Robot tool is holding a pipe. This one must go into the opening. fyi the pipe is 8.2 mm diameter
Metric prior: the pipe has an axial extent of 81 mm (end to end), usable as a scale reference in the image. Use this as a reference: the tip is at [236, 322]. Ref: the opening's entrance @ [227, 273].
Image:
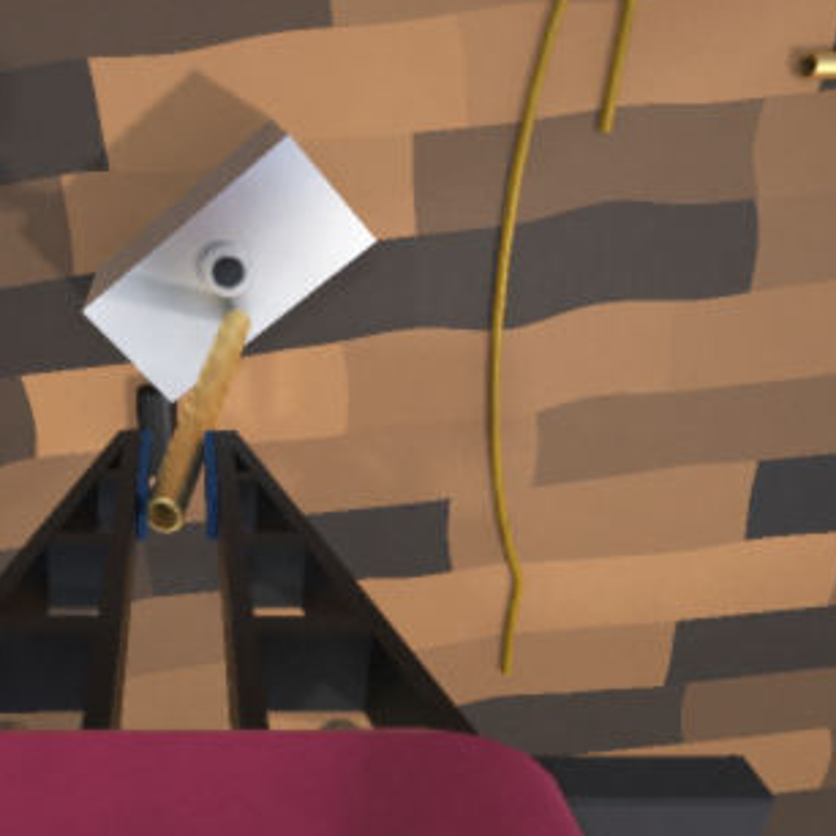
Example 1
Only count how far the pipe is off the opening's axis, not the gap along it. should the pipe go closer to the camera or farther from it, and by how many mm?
closer to the camera, 14.4 mm
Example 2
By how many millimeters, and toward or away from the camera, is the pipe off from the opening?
14.4 mm away from the camera.
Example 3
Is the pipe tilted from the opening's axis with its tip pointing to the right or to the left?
Right
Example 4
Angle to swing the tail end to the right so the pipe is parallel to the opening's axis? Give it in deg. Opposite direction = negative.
+15
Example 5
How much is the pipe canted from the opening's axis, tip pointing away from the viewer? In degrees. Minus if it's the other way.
-4
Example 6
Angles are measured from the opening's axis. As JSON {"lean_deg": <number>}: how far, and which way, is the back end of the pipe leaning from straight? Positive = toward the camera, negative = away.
{"lean_deg": -4}
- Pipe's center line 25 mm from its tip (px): [219, 367]
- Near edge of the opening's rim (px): [224, 257]
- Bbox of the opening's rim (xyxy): [211, 257, 244, 288]
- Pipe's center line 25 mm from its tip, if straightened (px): [243, 358]
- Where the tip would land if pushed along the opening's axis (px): [235, 320]
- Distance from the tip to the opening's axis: 14.4 mm
